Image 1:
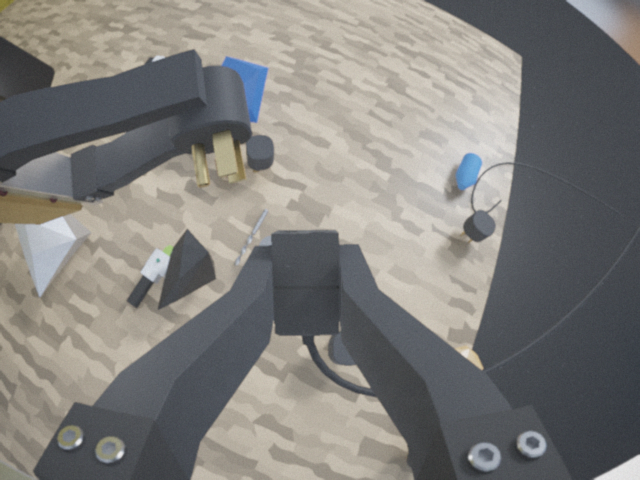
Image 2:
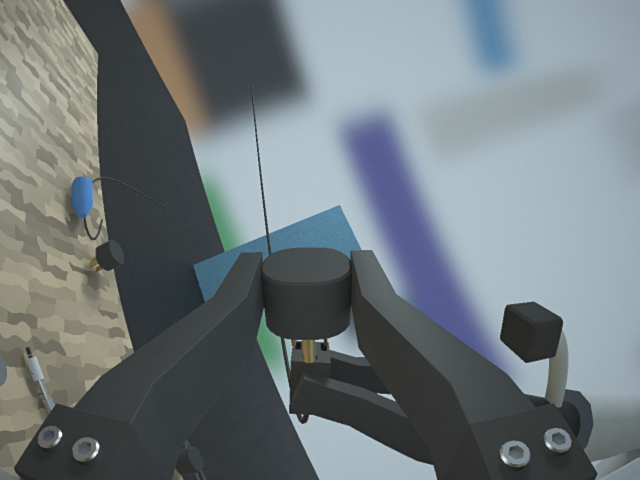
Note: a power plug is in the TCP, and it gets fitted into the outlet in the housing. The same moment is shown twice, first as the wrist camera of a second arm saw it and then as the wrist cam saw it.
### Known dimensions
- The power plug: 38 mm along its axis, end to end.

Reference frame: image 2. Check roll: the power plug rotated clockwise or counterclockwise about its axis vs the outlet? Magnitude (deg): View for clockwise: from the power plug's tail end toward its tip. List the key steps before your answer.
Across its tip, its midline runs from (291, 349) to (327, 349)
Matched to the outlet, that would run from (291, 349) to (327, 349)
So it's rolled about 0°
Answer: 0°
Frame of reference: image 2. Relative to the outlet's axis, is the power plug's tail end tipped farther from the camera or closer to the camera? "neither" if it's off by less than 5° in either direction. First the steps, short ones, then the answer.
If it were straight, the power plug would be seen about 61° from end-on
It's seen about 50° from end-on
Its tail end leans 61 - 50 = 11° closer to the camera, so its tip points farther from the camera
Answer: Closer
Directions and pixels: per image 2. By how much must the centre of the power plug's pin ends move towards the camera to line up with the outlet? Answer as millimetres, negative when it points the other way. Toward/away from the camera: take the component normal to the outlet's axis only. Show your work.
Image 2: tip at (309, 349), outlet at (310, 351)
Image 1: tip at (219, 182), outlet at (306, 231)
Let g be the gap along the axis, d the offset away from image 2's camera, and s the offset to the right in image 2
s ≈ -0.6 mm
In image 2 it looks 0.5 mm out along the axis: 0.87 g + 0.49 d = 0.5
In image 1 it looks -29.6 mm across the axis (right is positive): 1.0 d - 0.06 s = -29.6
Solving: g = 17.3 mm, d = -29.6 mm
Answer: -29.6
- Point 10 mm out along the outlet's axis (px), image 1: (305, 201)
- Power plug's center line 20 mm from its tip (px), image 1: (211, 129)
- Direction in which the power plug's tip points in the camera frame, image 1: [0.21, 0.98, -0.01]
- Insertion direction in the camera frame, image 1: [0.01, 1.00, 0.07]
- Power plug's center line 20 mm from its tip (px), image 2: (307, 307)
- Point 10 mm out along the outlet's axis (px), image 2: (312, 333)
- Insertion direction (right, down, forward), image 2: [-0.06, 0.98, 0.17]
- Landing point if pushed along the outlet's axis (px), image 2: (307, 385)
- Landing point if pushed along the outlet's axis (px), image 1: (220, 232)
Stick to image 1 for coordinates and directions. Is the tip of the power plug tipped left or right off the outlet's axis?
Right
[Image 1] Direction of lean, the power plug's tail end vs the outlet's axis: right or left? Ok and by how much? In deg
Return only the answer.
10° left
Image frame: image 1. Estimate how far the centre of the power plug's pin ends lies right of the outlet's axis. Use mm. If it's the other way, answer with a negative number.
-29.1
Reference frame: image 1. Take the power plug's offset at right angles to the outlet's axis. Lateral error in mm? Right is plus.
-29.1 mm
